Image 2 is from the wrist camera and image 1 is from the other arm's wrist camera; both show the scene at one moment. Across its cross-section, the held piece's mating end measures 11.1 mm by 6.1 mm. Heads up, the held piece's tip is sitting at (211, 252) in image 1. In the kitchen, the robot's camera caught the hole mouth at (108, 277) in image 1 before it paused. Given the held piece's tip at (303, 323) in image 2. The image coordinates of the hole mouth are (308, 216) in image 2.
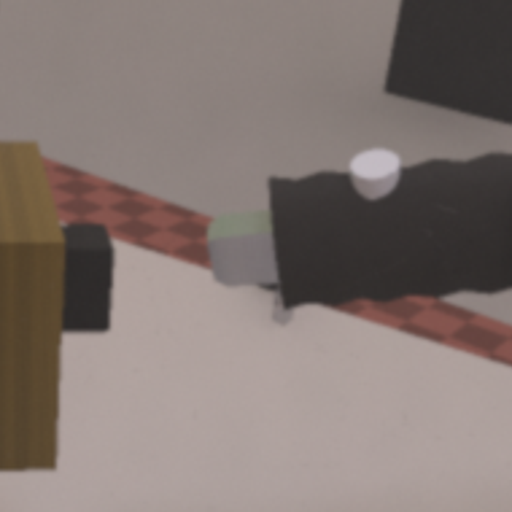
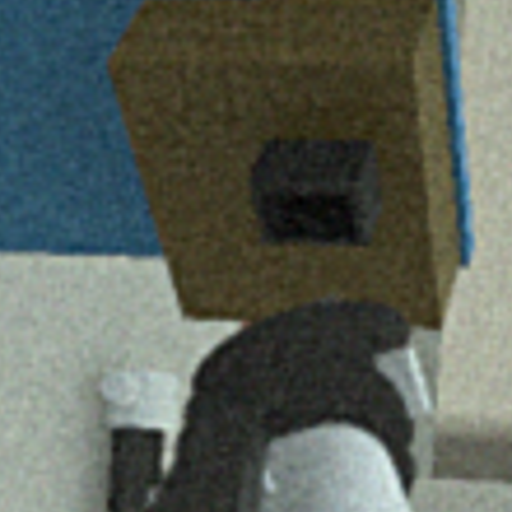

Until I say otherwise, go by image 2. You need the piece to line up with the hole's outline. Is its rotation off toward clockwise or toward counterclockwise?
It's off toward counterclockwise.

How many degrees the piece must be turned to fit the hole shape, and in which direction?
14.1° clockwise

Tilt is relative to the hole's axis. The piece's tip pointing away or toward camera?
away

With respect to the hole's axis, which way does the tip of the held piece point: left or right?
Left

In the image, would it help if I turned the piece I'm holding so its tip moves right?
Yes
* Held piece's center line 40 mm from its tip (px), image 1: (455, 229)
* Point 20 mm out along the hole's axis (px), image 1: (222, 275)
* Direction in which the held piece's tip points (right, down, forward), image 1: [-0.97, 0.06, 0.25]
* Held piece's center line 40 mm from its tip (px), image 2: (285, 474)
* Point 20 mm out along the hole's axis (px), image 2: (271, 314)
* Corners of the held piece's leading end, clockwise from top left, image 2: (263, 317), (328, 295), (341, 329), (277, 350)
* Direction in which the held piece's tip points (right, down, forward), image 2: [0.00, -0.53, 0.85]
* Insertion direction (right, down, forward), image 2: [0.20, -0.77, 0.61]
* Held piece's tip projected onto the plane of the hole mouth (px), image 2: (334, 233)
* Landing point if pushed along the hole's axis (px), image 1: (106, 253)
